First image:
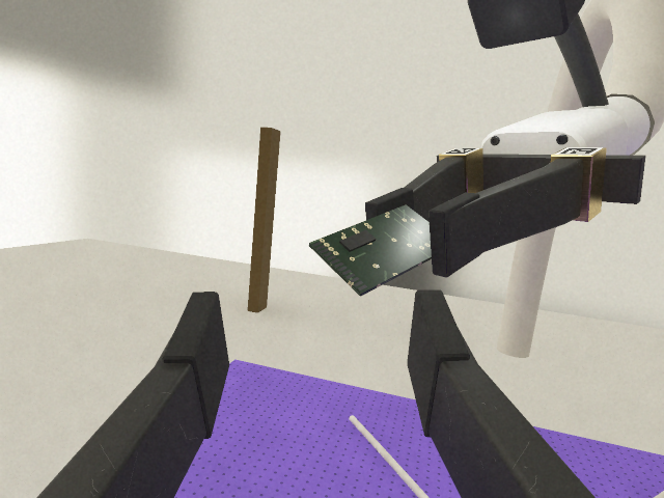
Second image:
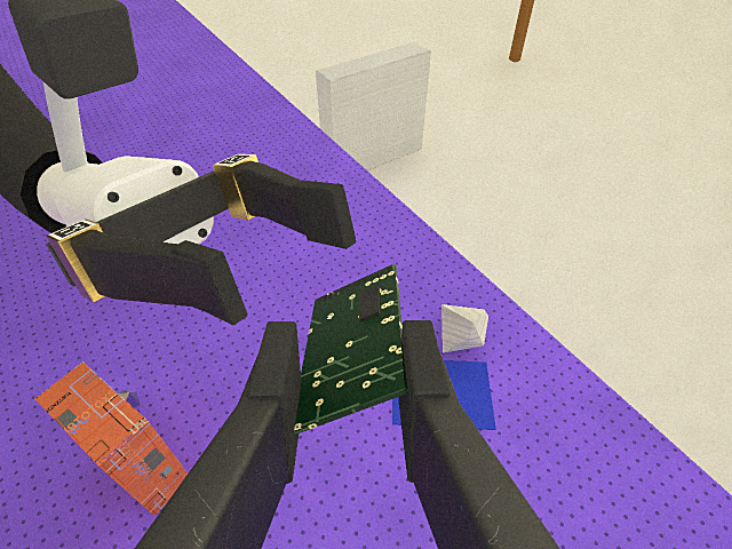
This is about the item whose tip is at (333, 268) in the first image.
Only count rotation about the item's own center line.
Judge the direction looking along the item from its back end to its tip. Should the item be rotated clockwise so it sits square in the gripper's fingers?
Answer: yes
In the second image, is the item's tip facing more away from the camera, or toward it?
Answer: away
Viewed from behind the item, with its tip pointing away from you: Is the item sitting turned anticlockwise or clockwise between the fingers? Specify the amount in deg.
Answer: 28° anticlockwise
